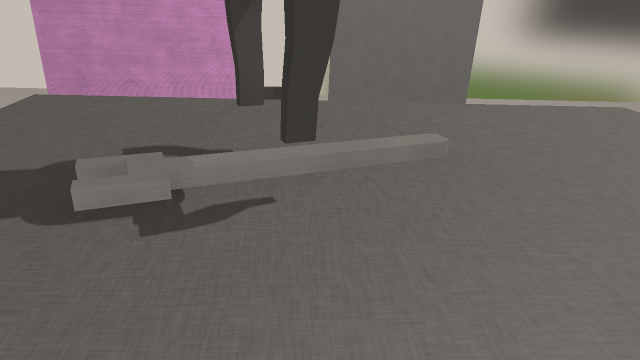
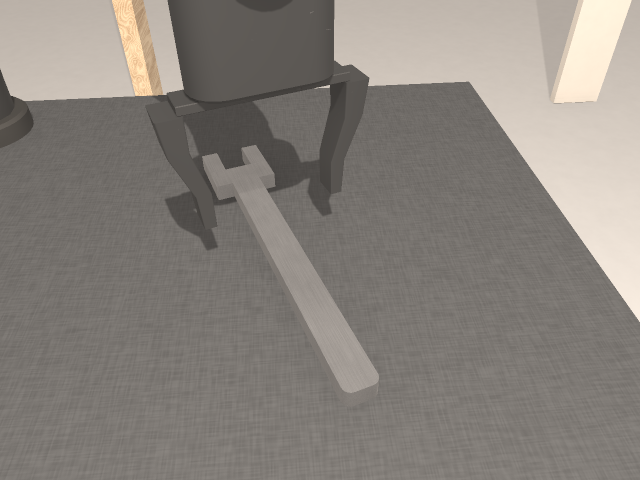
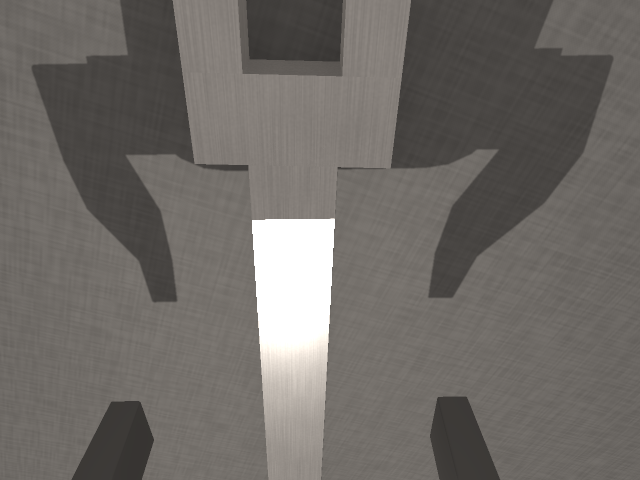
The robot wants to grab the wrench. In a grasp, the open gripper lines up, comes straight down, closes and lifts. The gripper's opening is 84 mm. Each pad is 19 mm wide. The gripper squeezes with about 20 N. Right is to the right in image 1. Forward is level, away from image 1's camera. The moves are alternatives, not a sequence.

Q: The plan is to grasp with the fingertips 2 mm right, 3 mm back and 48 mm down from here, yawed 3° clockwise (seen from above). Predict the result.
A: A finger hits the table on the way in.

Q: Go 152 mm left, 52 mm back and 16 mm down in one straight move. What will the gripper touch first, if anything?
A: Nothing

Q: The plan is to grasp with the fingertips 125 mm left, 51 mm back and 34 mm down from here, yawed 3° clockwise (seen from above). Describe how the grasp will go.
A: The fingers miss it, and close on air.

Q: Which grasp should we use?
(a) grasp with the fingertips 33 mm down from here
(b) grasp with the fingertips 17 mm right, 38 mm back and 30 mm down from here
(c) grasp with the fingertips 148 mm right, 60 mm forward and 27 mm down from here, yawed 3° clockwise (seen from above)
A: (a)

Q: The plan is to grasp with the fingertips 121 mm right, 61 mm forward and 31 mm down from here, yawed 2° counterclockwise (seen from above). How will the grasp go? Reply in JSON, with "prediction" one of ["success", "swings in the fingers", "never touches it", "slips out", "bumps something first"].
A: {"prediction": "swings in the fingers"}

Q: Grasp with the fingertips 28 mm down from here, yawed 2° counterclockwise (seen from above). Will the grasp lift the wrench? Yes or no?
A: Yes

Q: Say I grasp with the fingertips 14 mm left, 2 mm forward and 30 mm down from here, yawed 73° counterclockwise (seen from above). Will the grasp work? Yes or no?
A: No
